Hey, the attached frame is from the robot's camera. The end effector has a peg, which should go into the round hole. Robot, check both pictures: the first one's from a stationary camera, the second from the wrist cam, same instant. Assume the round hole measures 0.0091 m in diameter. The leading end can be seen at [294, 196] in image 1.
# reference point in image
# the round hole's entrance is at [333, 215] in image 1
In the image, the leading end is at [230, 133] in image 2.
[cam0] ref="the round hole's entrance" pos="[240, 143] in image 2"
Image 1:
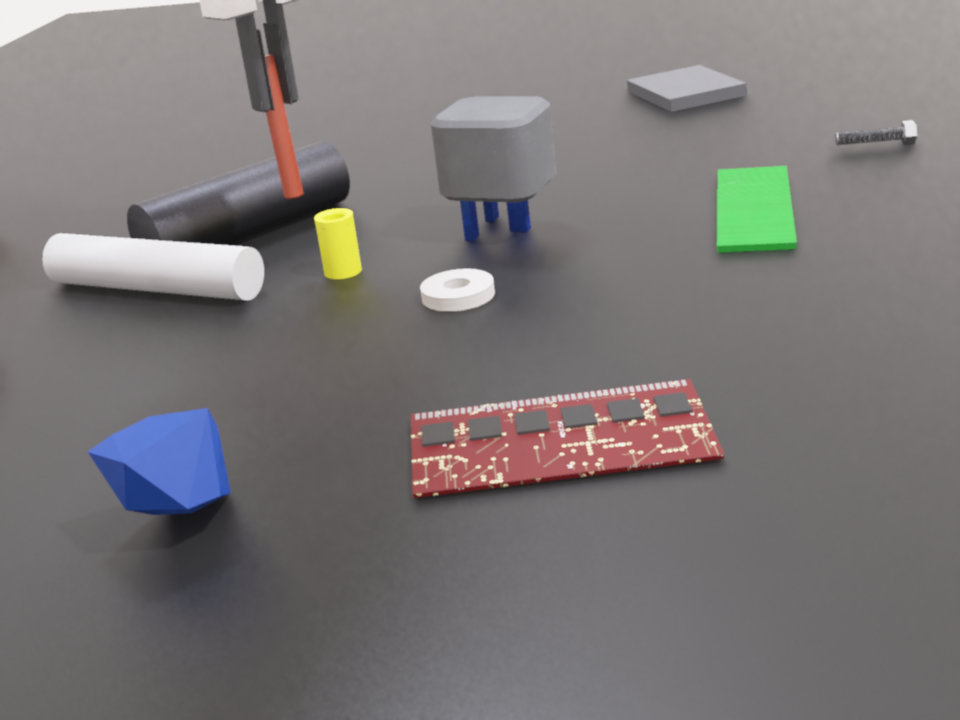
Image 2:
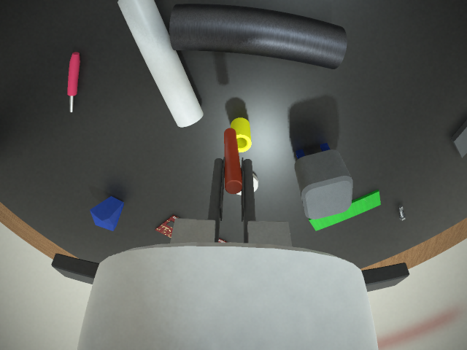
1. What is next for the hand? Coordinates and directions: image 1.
Swing the peg's back end 2.4 deg to the right and 8.6 deg nearer to the camera, pivoting on its leading end. Shift the peg 13.7 mm to the right and 6.7 mm nearer to the camera. Then guide it straight in.
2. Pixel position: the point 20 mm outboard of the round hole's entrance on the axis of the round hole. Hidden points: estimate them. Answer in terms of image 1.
[325, 166]
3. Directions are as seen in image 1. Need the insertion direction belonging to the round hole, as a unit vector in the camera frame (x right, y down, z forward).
[0.11, 0.89, 0.43]
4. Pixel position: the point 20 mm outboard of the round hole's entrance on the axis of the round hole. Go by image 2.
[240, 162]
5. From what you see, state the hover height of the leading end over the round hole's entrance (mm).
8.1 mm
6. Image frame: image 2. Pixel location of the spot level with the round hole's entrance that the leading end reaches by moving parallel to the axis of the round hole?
[230, 126]
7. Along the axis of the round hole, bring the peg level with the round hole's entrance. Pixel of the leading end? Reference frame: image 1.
[297, 215]
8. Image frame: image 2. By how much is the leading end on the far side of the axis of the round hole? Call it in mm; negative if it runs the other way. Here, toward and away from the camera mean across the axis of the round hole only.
-13.6
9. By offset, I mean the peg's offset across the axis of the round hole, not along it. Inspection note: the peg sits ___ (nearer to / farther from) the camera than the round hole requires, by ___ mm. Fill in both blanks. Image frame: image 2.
Nearer to, 13.6 mm
